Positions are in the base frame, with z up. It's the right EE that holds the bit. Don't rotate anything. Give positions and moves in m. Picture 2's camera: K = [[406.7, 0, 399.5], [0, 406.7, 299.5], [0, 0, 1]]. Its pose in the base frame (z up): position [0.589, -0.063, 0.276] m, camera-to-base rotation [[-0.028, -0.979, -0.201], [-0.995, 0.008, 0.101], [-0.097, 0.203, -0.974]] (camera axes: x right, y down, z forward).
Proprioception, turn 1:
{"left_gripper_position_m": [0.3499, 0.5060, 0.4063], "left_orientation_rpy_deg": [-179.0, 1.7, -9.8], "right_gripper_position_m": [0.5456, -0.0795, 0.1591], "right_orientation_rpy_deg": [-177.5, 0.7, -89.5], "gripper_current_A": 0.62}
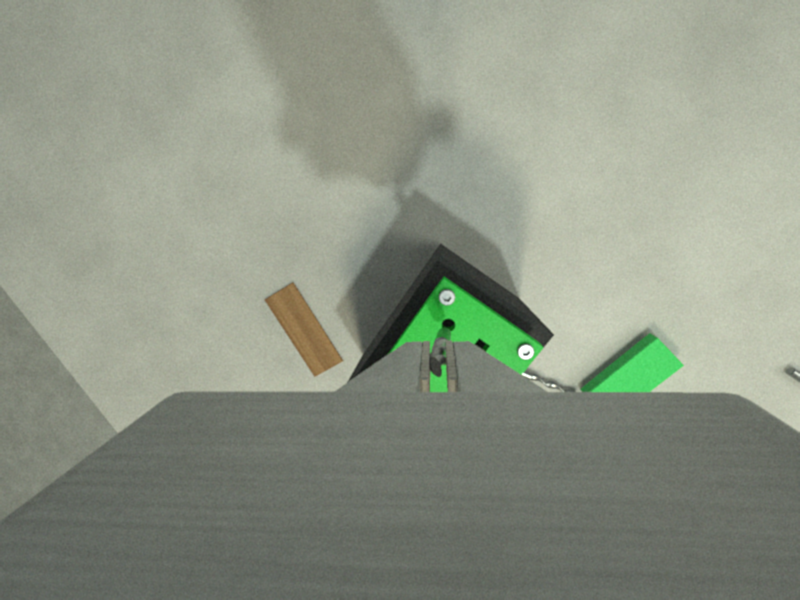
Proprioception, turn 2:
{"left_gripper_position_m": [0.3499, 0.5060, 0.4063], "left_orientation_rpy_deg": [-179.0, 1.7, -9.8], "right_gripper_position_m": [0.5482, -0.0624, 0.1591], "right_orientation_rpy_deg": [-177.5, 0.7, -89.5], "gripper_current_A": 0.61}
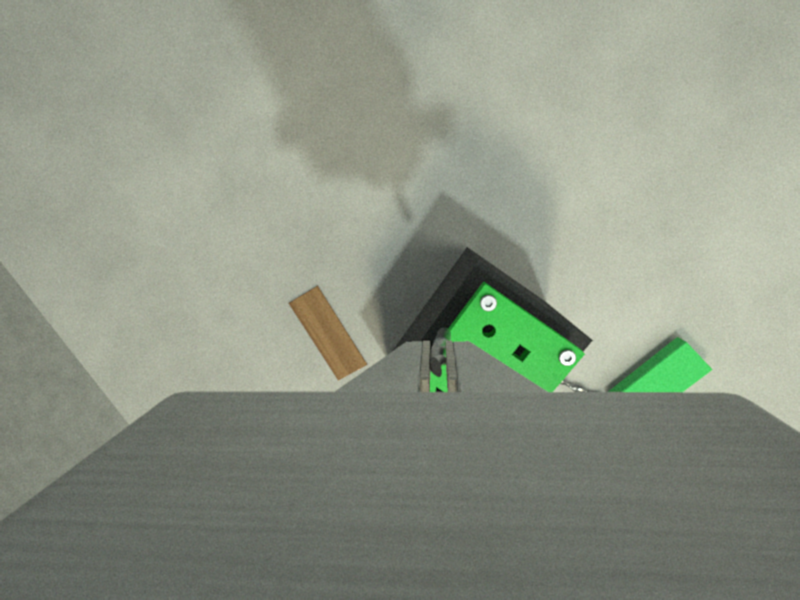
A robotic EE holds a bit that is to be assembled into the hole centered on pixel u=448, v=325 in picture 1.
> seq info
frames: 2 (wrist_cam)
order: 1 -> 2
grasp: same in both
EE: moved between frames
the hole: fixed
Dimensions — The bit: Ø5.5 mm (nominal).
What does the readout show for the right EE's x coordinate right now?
0.5482
